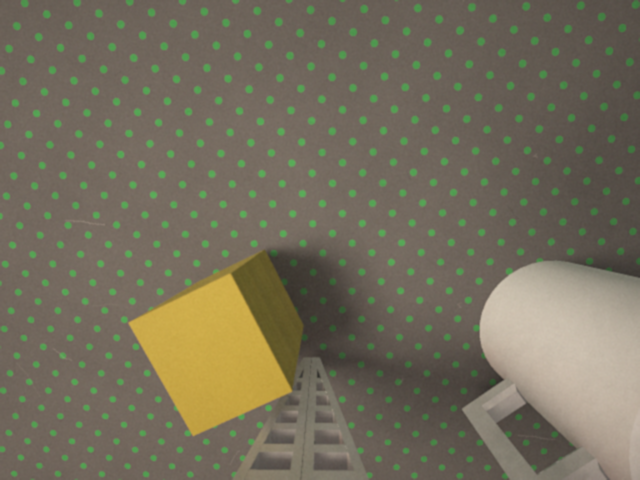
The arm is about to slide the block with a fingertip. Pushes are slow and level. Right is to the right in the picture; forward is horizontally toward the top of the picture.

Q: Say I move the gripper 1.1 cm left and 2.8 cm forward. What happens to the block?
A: It slides, and turns counterclockwise by about 20° (seen from above).

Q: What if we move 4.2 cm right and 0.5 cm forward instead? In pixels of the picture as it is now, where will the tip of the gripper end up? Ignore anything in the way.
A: [388, 359]

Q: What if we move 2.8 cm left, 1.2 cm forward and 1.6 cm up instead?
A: [253, 360]

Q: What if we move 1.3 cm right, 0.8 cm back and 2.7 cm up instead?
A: [336, 414]

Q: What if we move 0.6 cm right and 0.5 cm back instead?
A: [323, 375]

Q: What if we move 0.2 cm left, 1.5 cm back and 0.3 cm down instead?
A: [308, 388]
